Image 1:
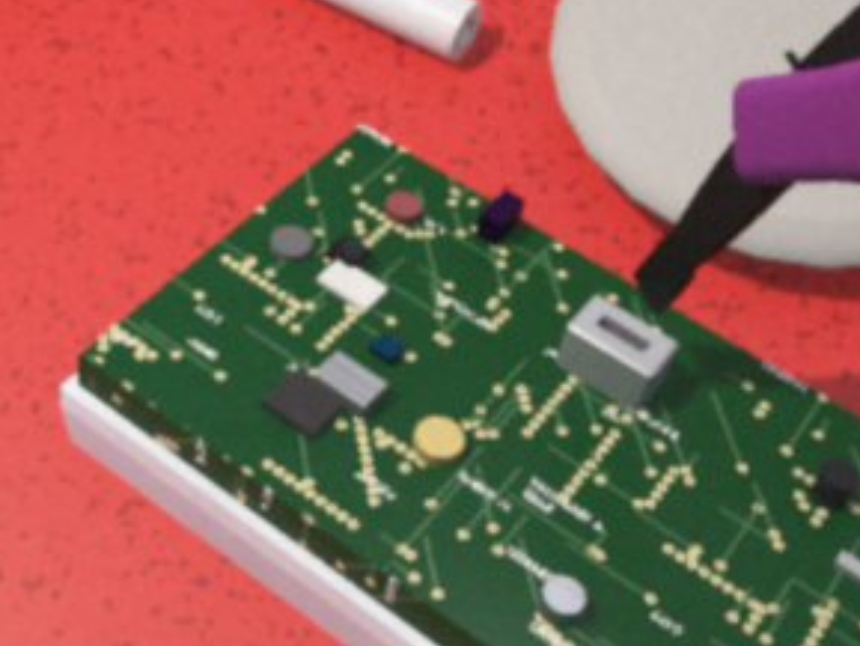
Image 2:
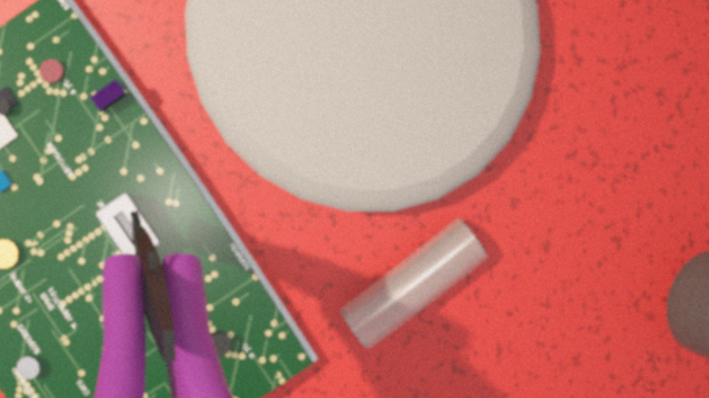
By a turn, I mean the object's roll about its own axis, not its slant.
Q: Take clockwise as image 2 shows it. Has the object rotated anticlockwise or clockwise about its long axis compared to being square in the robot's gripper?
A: anticlockwise

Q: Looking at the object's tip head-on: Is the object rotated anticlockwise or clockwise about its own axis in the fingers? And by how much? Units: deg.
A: 5° clockwise
